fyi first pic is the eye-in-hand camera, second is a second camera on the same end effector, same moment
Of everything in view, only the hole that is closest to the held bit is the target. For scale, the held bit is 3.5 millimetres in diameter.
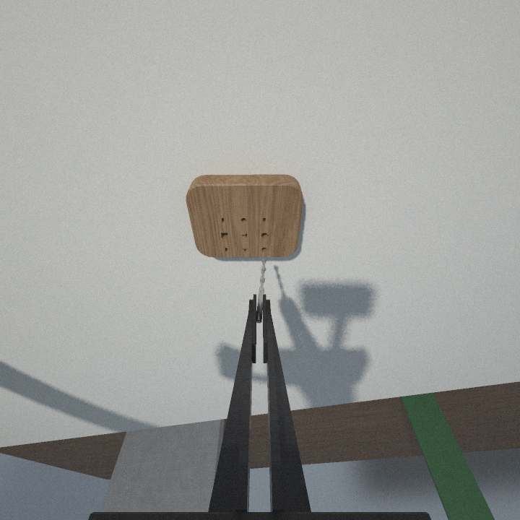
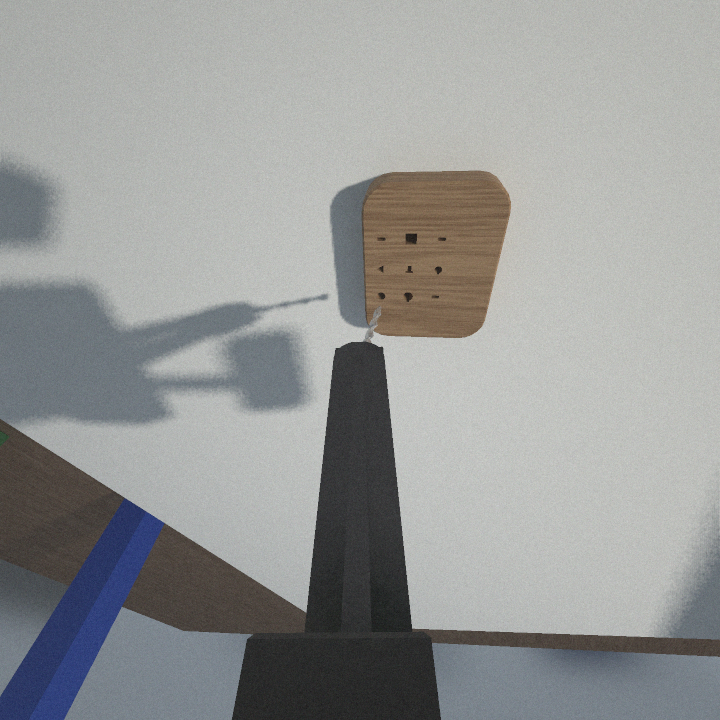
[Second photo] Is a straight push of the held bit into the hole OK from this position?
Not yet. Swing the held bit's rear end 7 deg to the right and 4 deg further from the camera, pivoting on its leading end. Then guide it straight in.
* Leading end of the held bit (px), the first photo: (264, 259)
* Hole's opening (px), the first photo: (264, 249)
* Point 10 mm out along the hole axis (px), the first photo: (264, 258)
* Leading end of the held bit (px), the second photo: (379, 309)
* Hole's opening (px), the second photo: (381, 296)
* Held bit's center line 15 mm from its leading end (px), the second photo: (373, 325)
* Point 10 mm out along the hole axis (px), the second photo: (379, 307)
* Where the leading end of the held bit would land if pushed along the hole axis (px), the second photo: (380, 296)
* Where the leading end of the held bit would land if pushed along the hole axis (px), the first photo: (264, 249)
